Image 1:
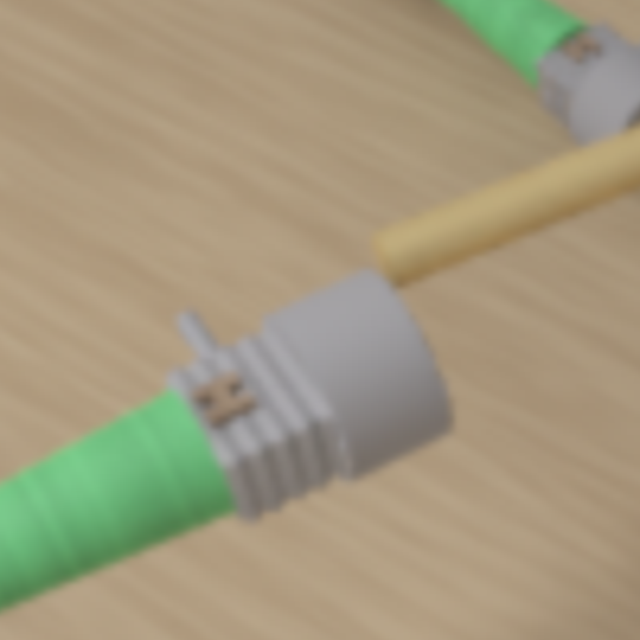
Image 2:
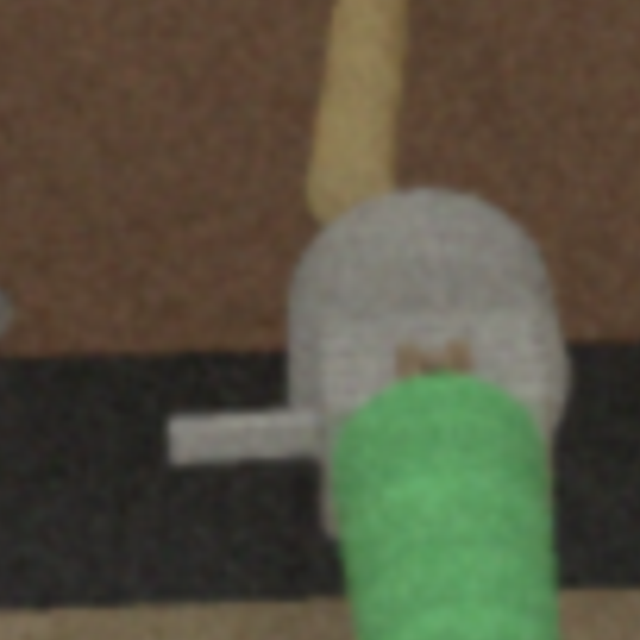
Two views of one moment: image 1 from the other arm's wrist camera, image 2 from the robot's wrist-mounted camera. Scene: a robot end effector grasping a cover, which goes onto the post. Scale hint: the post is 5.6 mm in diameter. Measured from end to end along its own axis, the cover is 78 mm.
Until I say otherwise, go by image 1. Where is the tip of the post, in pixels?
(384, 261)

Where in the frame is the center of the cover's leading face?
(408, 351)

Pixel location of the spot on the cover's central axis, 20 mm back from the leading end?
(214, 446)

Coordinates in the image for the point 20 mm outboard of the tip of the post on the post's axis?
(179, 345)

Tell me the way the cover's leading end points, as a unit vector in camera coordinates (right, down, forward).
[0.83, -0.44, 0.34]

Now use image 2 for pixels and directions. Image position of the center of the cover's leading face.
(420, 306)

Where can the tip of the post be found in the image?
(351, 194)

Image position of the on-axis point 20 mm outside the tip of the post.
(336, 338)

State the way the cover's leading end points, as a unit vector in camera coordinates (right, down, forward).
[-0.16, -0.37, 0.92]

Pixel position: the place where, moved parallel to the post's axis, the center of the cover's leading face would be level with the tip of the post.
(420, 301)

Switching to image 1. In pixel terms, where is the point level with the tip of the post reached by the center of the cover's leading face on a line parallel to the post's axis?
(415, 348)

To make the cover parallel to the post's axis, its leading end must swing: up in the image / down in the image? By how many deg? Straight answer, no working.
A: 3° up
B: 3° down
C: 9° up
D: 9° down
B

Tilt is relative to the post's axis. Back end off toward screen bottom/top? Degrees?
Toward screen bottom, 3°

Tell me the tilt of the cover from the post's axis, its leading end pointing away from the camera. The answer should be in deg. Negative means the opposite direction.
3

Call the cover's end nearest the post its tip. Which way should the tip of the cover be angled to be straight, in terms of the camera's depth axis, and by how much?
Toward the camera, 3°

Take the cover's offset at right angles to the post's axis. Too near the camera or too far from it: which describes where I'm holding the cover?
Too far from it.

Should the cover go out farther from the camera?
No

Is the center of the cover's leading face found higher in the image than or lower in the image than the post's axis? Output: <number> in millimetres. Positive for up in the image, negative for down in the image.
-8.5

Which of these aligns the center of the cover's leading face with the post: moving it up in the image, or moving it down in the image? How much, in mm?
8.5 mm up
